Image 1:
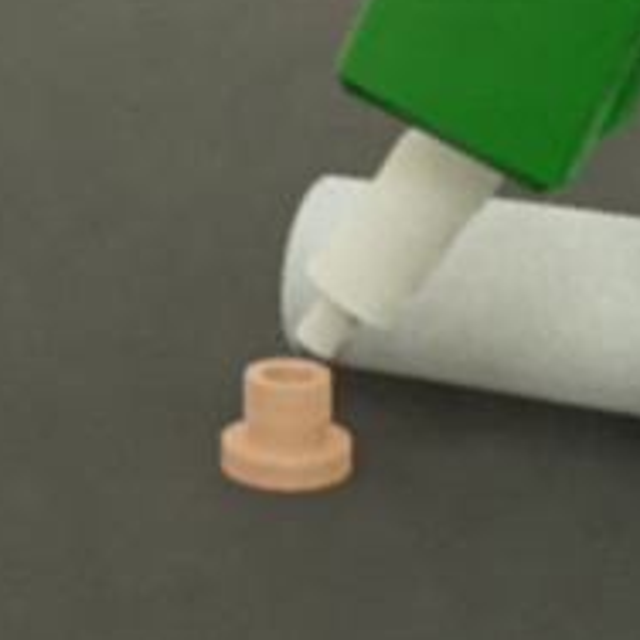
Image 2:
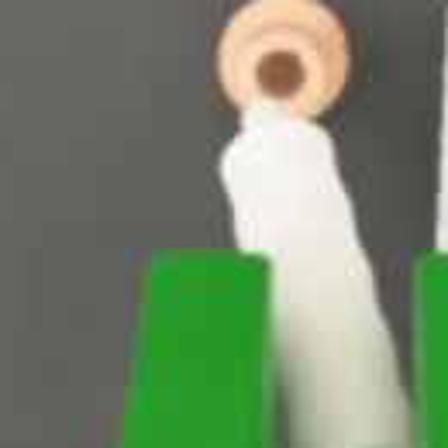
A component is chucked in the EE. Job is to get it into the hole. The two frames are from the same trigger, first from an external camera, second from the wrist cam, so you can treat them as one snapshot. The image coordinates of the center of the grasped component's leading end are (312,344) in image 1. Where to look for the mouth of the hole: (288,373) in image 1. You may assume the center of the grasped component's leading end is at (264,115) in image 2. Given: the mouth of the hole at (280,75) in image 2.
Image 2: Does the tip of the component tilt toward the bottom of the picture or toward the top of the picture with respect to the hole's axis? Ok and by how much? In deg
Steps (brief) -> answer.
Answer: Tip at (264,115)
30 mm back along its center line: (348,419)
If it were straight, that would be at (242,222)
The difference has a component of 224.5 px toward the bottom of the picture
At about 14.57 px/mm, that's 224.5 / 14.57 = 15.4 mm
Its back end leans asin(15.4 / 30) = 31° that way, so its tip points toward the top of the picture
Final answer: 31° up

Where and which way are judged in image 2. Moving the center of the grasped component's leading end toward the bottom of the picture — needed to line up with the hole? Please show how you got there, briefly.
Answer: Tip at (264,115), hole at (280,75)
Gap along the axis ≈ 3.5 mm
Pushed straight in, it lands at (266,105)
Its miss has a component of 30.0 px toward the bottom of the picture
Scale that way ≈ 11.54 px/mm
Offset = 30.0 / 11.54 = 2.6 mm
Final answer: No
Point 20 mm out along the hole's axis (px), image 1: (294,155)
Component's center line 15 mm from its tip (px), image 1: (415,208)
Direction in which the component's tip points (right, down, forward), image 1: [-0.56, 0.78, 0.28]
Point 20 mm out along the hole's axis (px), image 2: (270,132)
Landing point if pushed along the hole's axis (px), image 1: (311,382)

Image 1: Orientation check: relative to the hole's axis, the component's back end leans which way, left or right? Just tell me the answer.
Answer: Right

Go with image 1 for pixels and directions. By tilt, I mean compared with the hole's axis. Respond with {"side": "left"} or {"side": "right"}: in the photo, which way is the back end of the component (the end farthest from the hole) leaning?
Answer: {"side": "right"}
